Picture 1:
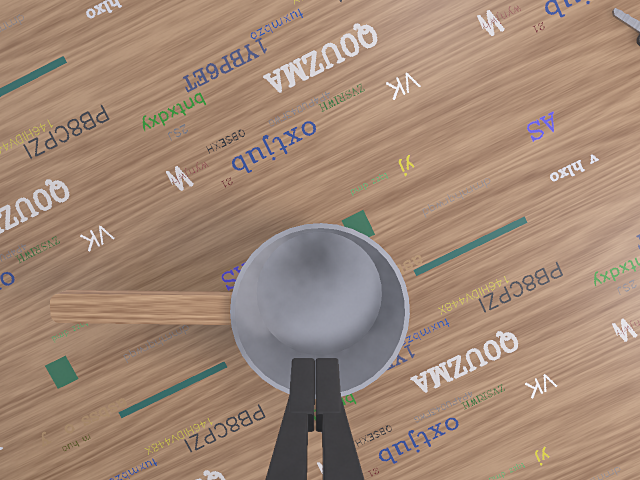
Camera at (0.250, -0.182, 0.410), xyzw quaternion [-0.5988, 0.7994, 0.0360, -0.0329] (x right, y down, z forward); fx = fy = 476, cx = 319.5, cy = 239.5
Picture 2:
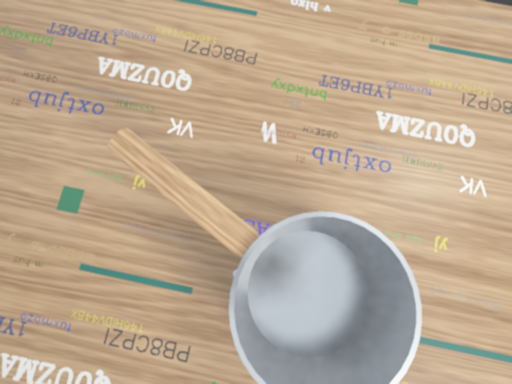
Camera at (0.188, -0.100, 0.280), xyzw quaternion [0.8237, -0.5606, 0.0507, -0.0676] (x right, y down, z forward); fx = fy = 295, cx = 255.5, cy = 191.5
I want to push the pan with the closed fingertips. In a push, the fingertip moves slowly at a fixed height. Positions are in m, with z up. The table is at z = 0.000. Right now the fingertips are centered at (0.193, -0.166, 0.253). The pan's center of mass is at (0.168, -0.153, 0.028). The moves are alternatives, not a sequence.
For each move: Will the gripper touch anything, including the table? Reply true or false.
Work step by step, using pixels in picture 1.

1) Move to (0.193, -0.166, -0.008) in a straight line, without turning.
Path of the gripper's tip: (315, 366) to (315, 260)
Height above the table: 0.253 m to -0.008 m
After 0.249 m, a finger hits the pan at (307, 265).
Answer: true

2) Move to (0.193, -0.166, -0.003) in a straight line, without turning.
Path of the gripper's tip: (315, 366) to (315, 261)
Height above the table: 0.253 m to -0.003 m
After 0.248 m, a finger hits the pan at (307, 266).
Answer: true

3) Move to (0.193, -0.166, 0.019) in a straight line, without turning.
Path of the gripper's tip: (315, 366) to (315, 264)
Height above the table: 0.253 m to 0.019 m
Nothing is in the way.
Answer: false

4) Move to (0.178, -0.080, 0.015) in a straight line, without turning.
Path of the gripper's tip: (315, 366) to (222, 309)
Height above the table: 0.253 m to 0.015 m
After 0.194 m, a finger hits the pan at (236, 319).
Answer: true
